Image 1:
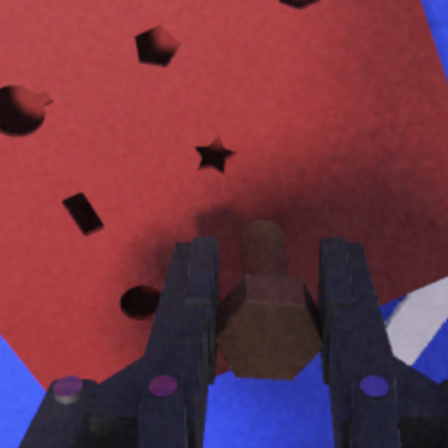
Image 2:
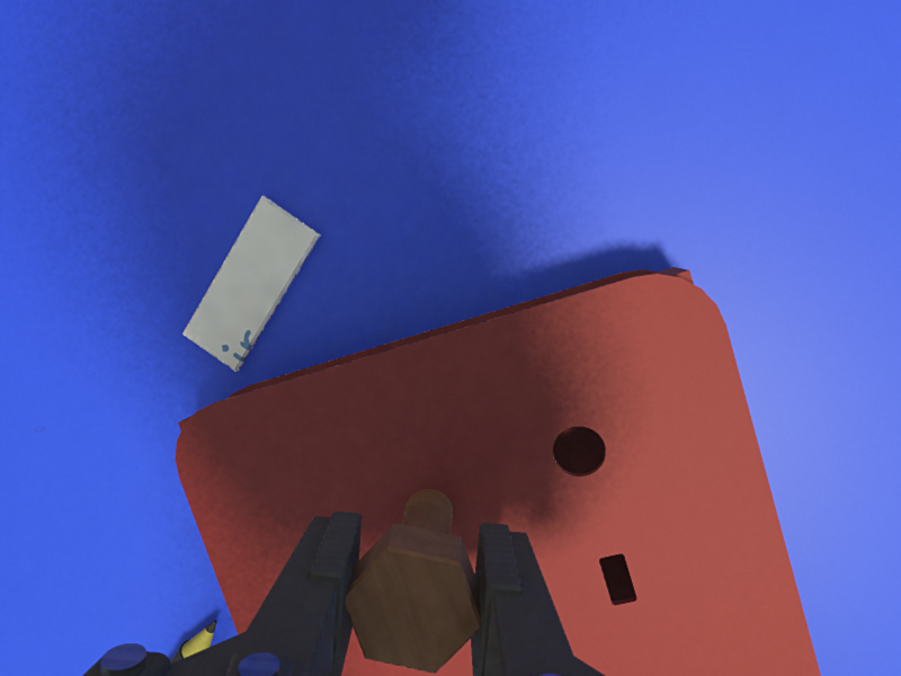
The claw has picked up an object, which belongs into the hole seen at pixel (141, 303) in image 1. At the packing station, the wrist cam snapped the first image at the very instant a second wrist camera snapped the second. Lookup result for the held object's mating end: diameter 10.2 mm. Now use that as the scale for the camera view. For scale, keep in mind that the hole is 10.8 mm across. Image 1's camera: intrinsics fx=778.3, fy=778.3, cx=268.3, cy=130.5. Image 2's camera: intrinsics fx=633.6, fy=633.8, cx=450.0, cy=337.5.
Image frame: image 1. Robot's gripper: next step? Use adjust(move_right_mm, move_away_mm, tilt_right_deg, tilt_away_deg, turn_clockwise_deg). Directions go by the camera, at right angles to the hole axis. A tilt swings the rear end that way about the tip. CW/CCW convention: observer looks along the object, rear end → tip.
adjust(-30.8, 15.4, 6, 0, 0)

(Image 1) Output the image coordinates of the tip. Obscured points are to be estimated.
x=262, y=236

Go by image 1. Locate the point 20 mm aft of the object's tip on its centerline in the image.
x=265, y=288

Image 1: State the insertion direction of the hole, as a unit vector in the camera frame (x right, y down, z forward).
[-0.15, -0.44, 0.88]

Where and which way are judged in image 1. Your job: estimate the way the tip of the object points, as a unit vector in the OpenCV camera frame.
[-0.05, -0.44, 0.89]

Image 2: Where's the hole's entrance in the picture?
x=579, y=451

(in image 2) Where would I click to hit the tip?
x=429, y=510

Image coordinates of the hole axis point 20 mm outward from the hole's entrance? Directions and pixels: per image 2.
x=585, y=488

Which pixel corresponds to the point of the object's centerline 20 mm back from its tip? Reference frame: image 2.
x=421, y=557

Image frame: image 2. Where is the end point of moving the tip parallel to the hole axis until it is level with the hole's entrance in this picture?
x=429, y=508

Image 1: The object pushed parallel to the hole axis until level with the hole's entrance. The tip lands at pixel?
x=261, y=234
